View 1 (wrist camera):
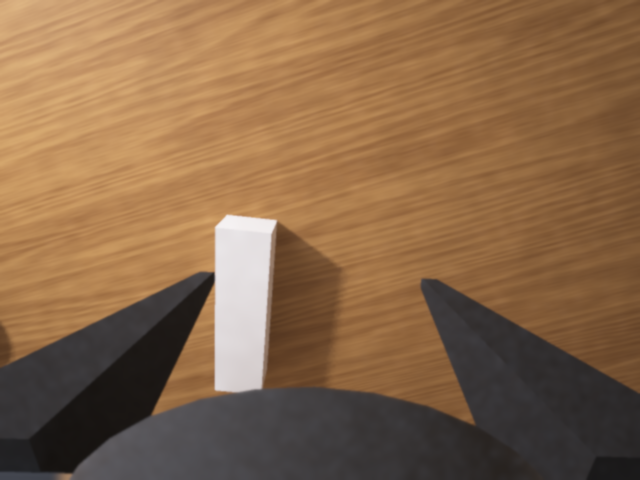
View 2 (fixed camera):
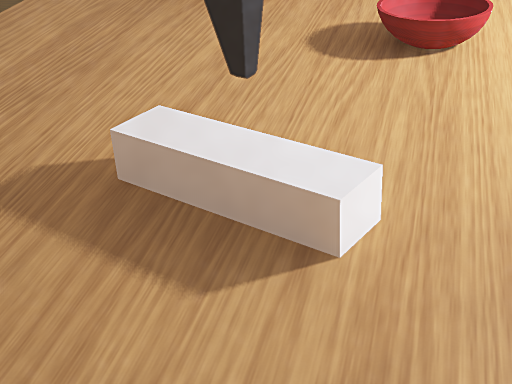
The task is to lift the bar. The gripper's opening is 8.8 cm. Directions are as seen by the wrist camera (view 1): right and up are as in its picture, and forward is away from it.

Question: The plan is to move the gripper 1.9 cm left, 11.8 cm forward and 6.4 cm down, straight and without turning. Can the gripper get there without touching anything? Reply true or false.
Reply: false

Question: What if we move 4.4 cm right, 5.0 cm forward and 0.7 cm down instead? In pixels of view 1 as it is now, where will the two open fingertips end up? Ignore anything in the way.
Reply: (318, 278) and (470, 283)

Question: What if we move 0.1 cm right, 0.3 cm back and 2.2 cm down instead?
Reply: (214, 330) and (425, 337)

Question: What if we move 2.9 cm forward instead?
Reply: (232, 269) and (403, 275)

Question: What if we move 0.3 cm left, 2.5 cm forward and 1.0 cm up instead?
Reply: (226, 249) and (400, 255)

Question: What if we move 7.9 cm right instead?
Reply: (399, 275) and (605, 282)

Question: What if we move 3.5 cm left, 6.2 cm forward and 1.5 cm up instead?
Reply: (189, 240) and (332, 245)

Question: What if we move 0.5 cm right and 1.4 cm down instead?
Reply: (227, 308) and (432, 315)

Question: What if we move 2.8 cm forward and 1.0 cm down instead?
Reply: (232, 289) and (404, 294)
